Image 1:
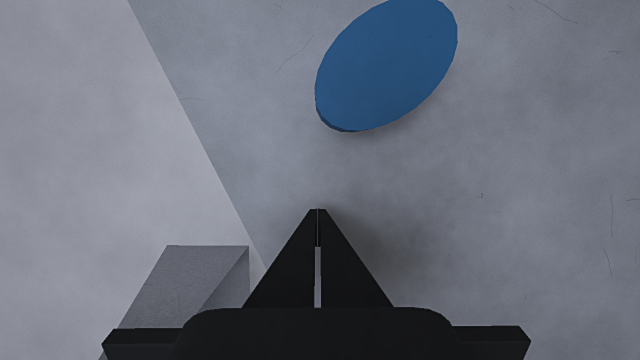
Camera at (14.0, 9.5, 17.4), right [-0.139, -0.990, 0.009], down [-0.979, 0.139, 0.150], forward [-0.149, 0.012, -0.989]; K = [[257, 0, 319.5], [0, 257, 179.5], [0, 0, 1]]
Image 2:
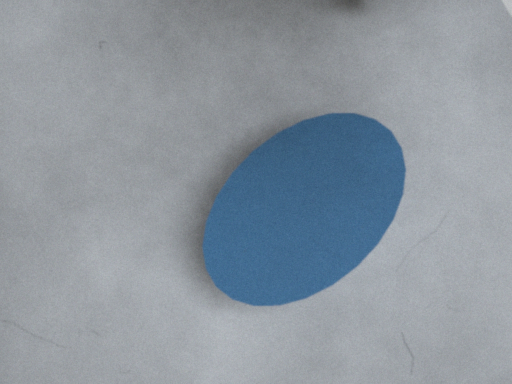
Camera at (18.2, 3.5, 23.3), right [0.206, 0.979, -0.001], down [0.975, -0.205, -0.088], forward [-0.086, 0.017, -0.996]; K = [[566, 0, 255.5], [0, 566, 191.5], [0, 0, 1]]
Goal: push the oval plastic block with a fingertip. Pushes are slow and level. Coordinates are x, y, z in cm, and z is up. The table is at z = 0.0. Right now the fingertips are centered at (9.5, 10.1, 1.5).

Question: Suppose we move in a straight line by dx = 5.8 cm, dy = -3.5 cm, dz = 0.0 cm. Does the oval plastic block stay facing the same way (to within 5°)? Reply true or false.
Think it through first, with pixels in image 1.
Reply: The push goes from (317, 212) to (362, 111).
In image 1, it goes mostly up.
The center of mass is at (378, 73).
The push's line passes through the center of mass.
Pushing up, through the center of mass, slides it with almost no turn.
Answer: true
